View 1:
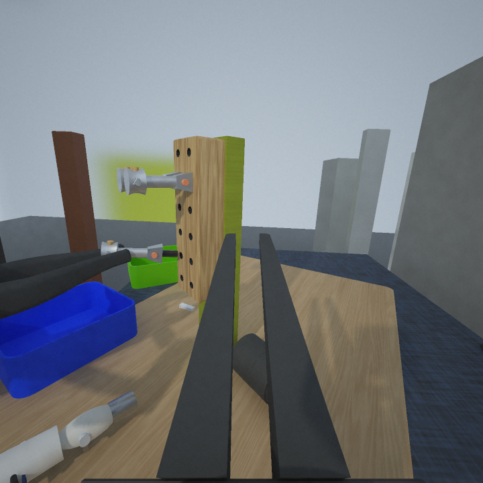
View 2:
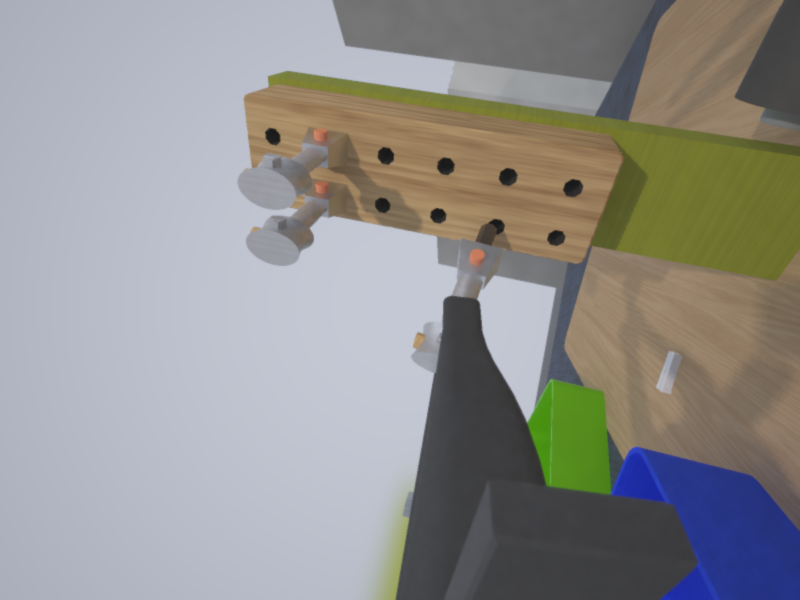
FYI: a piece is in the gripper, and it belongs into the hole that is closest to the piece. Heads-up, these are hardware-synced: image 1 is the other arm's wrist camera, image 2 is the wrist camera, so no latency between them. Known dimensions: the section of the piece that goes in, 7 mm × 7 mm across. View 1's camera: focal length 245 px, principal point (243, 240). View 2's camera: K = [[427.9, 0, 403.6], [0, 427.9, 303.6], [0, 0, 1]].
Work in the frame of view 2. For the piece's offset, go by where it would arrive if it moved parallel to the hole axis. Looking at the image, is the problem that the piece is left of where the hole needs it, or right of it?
It's left of it.

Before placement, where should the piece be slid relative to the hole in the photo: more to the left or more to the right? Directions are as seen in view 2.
It should be slid more to the right.

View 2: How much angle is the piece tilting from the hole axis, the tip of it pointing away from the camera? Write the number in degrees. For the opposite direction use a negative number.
-19

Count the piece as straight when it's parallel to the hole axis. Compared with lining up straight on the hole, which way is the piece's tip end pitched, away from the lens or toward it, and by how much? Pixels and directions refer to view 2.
Toward the lens, 19°

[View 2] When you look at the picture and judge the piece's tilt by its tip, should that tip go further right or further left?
The tip should go further left.

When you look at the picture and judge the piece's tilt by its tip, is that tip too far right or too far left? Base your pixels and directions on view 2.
The tip is too far right.

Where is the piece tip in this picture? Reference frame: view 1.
(177, 253)

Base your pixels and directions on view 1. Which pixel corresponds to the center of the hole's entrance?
(181, 255)

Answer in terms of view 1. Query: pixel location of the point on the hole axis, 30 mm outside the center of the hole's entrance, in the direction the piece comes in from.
(153, 260)

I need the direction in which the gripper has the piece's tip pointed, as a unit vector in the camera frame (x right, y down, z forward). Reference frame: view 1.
[0.93, 0.04, 0.37]

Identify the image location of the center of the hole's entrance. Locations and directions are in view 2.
(496, 226)

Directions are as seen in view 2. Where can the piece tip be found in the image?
(488, 229)

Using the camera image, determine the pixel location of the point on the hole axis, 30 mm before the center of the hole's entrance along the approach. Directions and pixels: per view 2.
(491, 258)

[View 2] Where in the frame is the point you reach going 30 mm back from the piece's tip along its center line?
(470, 279)

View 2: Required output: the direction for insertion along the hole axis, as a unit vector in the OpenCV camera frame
[0.24, -0.56, 0.80]

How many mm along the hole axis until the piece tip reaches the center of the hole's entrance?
4.2 mm

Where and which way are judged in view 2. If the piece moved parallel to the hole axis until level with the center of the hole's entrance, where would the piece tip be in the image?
(489, 225)

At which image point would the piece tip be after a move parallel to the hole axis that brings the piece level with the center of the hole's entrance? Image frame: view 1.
(181, 252)

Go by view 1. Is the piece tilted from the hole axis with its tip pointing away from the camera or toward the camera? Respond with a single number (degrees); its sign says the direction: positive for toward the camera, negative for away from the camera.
+16

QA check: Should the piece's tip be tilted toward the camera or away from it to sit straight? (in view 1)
The tip should be tilted 16° away from the camera.

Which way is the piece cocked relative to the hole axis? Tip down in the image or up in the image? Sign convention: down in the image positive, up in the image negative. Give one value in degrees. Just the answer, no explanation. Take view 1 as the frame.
+12

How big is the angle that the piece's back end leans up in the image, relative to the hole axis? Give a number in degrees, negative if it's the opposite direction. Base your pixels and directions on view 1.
+12
